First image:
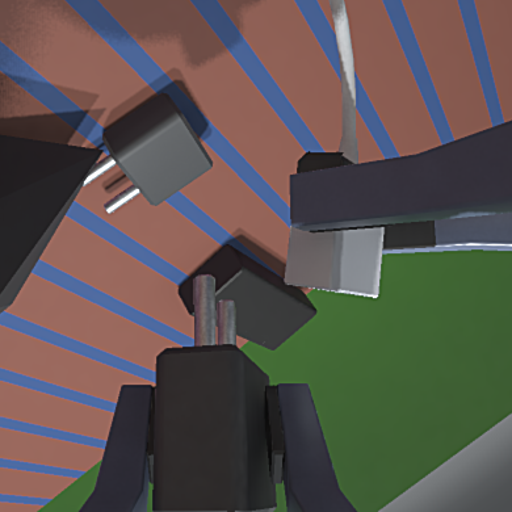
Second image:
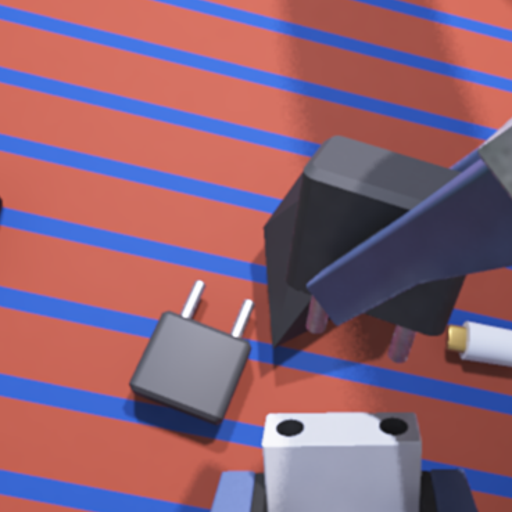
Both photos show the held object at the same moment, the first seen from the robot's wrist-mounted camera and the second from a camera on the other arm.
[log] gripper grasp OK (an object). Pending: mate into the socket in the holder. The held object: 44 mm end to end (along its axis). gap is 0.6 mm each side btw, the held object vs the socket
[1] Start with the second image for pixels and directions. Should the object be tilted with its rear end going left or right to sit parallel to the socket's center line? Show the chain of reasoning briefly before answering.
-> Tip at (355, 342)
30 mm back along its center line: (385, 234)
If it were straight, that would be at (354, 212)
The difference has a component of 29.2 px right
At about 5.06 px/mm, that's 29.2 / 5.06 = 5.8 mm
Its rear end leans asin(5.8 / 30) = 11° that way, so its tip points left
Final answer: Left
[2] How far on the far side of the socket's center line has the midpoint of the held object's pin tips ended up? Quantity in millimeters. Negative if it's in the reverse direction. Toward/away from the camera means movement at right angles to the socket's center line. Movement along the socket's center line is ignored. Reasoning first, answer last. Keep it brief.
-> The second image: tip at (355, 342), socket at (341, 427)
The first image: tip at (215, 290), socket at (334, 291)
Let g be the gap along the axis, d the offset away from the second image's camera, and s the offset to the right in the second image
s ≈ 3.1 mm
In the second image it looks 17.8 mm out along the axis: 0.8 g + 0.59 d - 0.01 s = 17.8
In the first image it looks -25.2 mm across the axis (right is positive): -0.94 d - 0.34 s = -25.2
Solving: g = 3.3 mm, d = 25.7 mm
Final answer: +25.7
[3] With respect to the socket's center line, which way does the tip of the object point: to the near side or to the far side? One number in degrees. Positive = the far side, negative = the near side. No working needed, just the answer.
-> +17
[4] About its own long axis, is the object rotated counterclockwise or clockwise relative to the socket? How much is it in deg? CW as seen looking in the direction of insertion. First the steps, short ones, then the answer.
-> Across its tip, its midline runs from (306, 325) to (406, 360)
Matched to the socket, that would run from (303, 335) to (407, 349)
So it's rolled about 17° clockwise
Final answer: 17 degrees clockwise
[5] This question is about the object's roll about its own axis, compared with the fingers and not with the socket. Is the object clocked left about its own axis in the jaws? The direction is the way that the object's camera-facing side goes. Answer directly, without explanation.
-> No
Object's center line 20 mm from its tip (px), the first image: (217, 384)
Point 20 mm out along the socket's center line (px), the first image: (324, 393)
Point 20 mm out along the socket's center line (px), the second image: (339, 330)
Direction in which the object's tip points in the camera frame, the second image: [-0.16, 0.79, 0.59]
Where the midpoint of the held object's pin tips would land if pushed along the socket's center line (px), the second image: (355, 355)
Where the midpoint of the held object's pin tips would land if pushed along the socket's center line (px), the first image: (217, 275)
